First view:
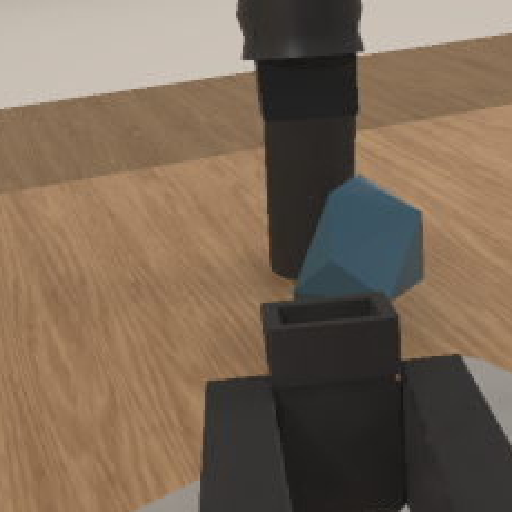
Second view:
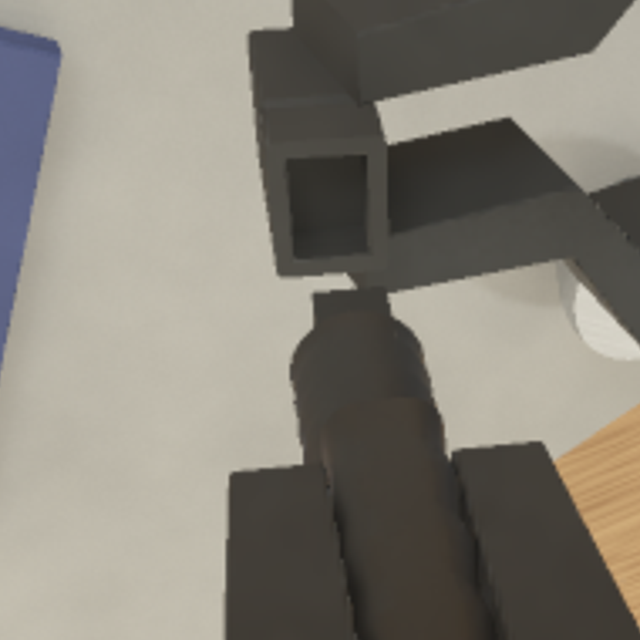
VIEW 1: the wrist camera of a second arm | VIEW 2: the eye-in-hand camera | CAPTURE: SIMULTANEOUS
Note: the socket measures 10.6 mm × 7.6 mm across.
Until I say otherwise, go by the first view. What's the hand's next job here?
It's lined up and straight, so slide it straight in.
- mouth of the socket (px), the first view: [327, 309]
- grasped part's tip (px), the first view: [308, 116]
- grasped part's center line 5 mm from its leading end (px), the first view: [303, 60]
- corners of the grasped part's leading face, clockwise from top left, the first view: [262, 117], [348, 110], [357, 115], [266, 122]
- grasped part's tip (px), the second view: [350, 332]
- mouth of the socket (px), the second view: [329, 209]
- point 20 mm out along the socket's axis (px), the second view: [355, 333]
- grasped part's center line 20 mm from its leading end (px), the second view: [380, 484]
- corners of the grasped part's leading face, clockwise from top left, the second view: [313, 291], [383, 286], [385, 370], [318, 376]
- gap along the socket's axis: 19.5 mm
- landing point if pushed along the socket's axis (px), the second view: [325, 211]
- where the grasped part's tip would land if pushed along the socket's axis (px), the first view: [324, 309]
